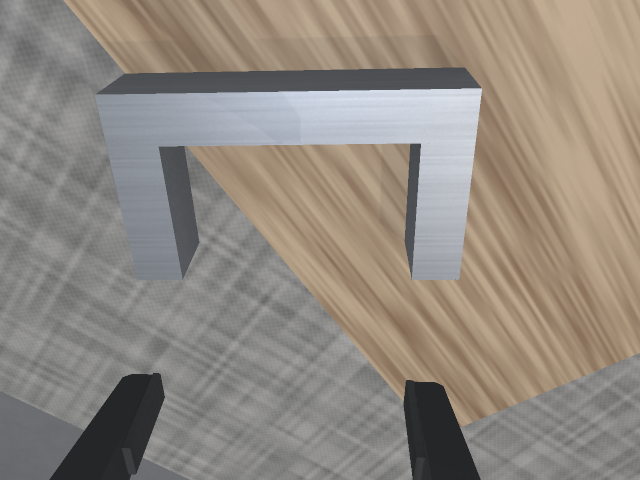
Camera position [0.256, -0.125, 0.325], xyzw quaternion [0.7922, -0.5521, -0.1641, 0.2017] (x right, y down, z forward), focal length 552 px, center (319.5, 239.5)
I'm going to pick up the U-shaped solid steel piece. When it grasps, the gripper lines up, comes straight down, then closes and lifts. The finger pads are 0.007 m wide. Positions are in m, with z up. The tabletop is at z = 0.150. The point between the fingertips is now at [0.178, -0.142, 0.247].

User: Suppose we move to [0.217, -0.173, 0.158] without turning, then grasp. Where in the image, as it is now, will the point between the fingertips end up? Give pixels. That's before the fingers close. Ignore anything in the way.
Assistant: [442, 118]

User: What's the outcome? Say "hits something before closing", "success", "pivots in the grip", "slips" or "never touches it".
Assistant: hits something before closing
